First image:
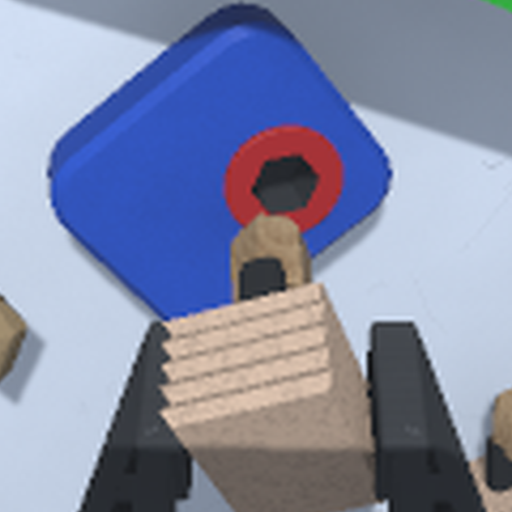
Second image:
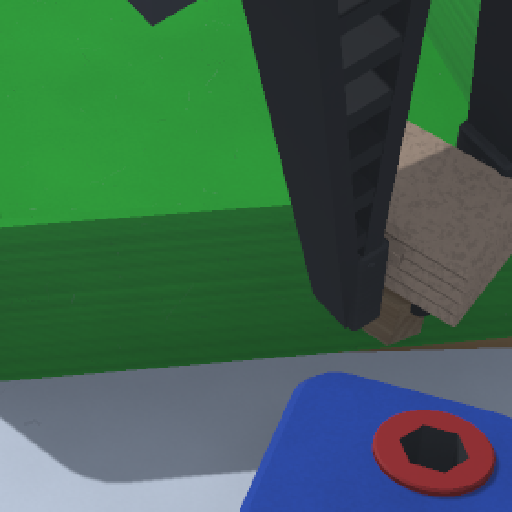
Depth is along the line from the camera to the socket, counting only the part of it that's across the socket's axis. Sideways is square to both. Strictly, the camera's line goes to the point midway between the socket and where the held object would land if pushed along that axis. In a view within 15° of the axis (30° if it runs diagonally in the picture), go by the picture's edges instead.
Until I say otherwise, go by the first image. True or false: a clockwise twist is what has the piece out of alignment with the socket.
True

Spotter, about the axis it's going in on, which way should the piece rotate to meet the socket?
Counterclockwise

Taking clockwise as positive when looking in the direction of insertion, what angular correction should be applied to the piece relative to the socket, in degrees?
-15.8°

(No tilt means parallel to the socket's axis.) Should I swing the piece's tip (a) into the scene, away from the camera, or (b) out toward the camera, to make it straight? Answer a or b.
a

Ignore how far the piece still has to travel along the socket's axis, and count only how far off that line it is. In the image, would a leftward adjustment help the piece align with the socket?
No

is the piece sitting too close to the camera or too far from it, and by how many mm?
too close to the camera, 10 mm

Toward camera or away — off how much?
10 mm toward the camera.

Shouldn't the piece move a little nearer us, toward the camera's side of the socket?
No

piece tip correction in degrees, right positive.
-16.1
